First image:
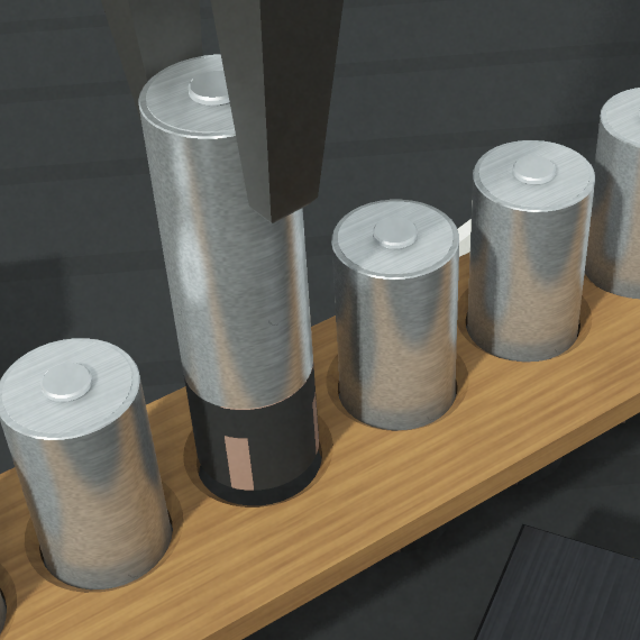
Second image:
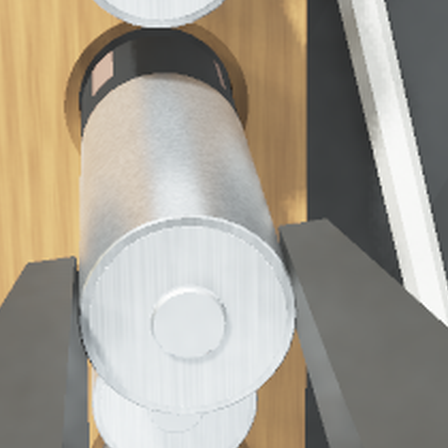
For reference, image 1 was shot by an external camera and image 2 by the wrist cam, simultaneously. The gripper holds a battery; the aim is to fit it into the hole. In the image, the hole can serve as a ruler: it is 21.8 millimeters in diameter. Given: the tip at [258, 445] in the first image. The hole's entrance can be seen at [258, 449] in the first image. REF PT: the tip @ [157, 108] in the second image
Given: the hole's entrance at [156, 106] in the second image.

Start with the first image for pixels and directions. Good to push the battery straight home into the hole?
Yes. It's lined up and straight, so slide it straight in.
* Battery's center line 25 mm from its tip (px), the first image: [245, 337]
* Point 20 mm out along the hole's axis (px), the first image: [248, 365]
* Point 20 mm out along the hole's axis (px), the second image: [163, 150]
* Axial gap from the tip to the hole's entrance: 1.0 mm
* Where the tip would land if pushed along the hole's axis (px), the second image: [156, 106]
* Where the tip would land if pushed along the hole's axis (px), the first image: [258, 449]
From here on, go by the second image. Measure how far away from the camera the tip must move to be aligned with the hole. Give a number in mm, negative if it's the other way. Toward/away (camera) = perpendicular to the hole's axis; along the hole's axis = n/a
0.0
